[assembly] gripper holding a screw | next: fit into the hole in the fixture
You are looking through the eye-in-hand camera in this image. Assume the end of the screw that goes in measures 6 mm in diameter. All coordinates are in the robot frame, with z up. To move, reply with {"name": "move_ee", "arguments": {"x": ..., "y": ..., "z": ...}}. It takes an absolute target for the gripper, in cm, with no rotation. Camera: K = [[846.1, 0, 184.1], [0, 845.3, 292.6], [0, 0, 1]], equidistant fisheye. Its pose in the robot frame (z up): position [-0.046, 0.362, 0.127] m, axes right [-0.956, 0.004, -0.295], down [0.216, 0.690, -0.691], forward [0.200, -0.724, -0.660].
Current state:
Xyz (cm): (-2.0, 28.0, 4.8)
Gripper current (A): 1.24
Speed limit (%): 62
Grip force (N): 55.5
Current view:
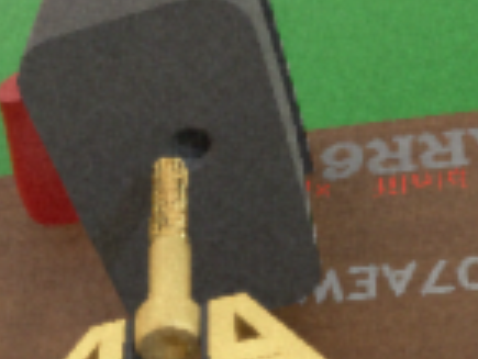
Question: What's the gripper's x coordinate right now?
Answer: -2.0
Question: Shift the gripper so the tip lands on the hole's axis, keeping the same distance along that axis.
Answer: {"name": "move_ee", "arguments": {"x": -2.4, "y": 28.0, "z": 4.8}}
